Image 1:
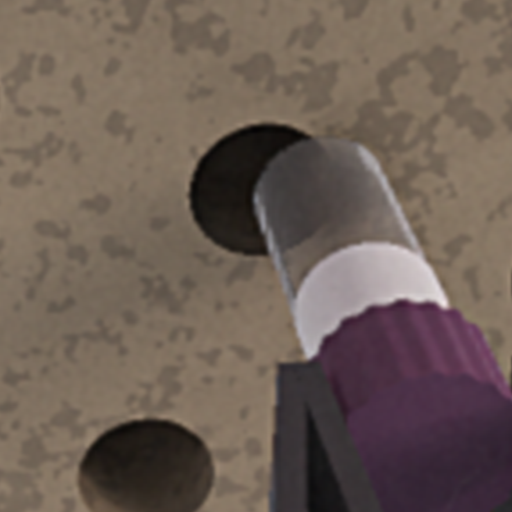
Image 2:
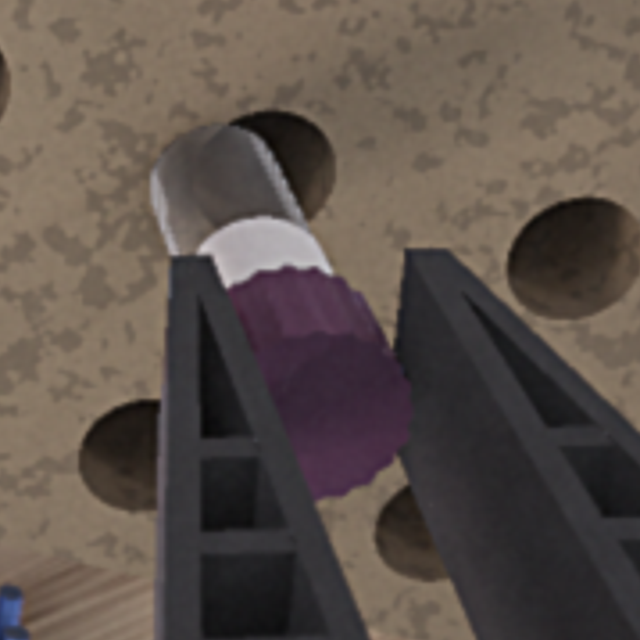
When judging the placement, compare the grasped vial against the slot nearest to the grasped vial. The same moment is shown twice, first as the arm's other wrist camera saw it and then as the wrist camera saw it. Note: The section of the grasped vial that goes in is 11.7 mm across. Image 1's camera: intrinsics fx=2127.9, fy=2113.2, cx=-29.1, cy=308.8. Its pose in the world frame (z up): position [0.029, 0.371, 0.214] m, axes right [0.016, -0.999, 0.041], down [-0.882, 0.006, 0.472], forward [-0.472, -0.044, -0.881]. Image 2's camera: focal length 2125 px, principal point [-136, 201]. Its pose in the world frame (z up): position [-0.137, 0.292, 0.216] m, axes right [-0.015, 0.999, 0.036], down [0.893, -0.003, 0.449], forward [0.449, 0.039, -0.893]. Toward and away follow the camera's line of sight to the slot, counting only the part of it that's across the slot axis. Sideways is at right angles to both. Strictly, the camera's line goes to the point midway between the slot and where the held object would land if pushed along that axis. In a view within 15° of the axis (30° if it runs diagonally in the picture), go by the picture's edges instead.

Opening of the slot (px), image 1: [262, 190]
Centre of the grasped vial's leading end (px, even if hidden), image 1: [318, 190]
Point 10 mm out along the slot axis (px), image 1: [281, 239]
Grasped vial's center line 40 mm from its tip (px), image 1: [421, 436]
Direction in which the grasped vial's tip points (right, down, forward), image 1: [-0.05, -0.50, 0.86]
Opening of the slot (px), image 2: [265, 176]
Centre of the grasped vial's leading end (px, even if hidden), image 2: [211, 179]
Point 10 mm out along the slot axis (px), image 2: [288, 226]
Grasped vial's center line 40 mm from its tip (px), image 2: [306, 399]
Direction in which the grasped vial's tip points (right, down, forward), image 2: [-0.03, -0.42, 0.91]
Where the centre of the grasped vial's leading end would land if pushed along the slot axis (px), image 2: [211, 177]
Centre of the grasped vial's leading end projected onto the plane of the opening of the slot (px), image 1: [317, 189]
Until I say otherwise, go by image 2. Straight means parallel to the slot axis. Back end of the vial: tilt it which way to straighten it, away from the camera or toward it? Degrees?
Away from the camera, 2°
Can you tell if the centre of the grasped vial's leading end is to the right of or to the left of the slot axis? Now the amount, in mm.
Left, 4.5 mm
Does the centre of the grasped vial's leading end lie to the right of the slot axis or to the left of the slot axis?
Left
